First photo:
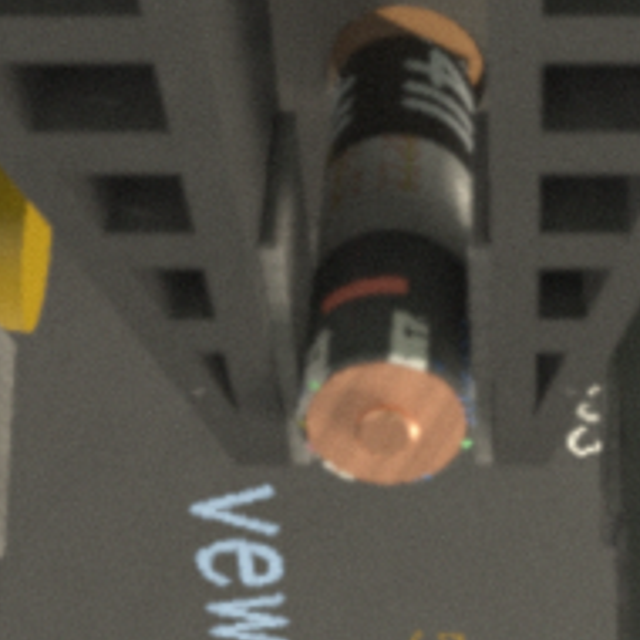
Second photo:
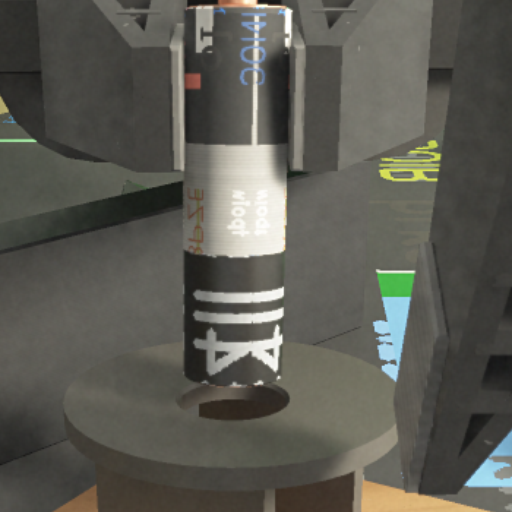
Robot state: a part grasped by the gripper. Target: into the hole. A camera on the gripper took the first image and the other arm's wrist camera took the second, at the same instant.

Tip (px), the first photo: (404, 96)
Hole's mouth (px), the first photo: (405, 75)
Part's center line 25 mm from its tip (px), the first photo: (396, 242)
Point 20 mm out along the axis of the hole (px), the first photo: (397, 209)
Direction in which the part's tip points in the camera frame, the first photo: [-0.01, -0.70, 0.71]
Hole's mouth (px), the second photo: (232, 398)
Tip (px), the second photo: (232, 376)
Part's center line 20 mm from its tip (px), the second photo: (234, 237)
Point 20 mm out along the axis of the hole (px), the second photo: (232, 265)
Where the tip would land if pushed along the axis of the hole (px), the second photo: (232, 398)
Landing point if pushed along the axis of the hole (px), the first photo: (405, 75)

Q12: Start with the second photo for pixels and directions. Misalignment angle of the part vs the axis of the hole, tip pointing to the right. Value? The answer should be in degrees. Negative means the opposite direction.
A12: -1

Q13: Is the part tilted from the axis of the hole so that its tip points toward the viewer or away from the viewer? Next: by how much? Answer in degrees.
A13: 8° toward

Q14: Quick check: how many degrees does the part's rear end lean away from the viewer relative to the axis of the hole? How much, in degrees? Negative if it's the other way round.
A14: 8

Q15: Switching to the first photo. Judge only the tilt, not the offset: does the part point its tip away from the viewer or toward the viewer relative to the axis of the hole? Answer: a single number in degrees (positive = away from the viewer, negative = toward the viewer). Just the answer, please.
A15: 8

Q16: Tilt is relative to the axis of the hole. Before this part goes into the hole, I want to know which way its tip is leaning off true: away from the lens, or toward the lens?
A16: Away from the lens
